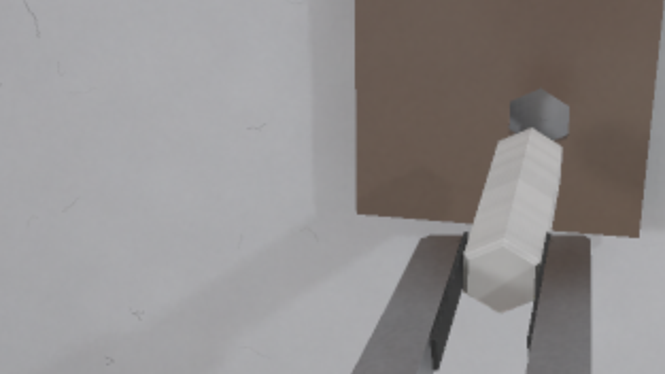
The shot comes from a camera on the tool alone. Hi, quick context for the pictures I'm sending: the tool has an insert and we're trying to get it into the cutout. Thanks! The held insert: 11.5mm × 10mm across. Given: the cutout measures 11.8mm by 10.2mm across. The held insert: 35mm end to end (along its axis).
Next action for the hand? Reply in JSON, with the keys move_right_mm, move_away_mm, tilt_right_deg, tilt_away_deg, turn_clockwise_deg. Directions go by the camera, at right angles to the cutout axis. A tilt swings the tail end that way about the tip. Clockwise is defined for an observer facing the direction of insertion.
{"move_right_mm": 0.0, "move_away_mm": 0.0, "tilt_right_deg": 0, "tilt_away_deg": 0, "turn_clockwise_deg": 0}
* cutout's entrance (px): (538, 120)
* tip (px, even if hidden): (530, 158)
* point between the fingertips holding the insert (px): (508, 246)
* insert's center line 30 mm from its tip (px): (505, 260)
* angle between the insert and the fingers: 0 deg
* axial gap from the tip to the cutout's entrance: 14.6 mm
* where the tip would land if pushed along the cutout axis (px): (538, 120)
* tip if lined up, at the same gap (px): (529, 158)
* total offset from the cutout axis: 0.0 mm
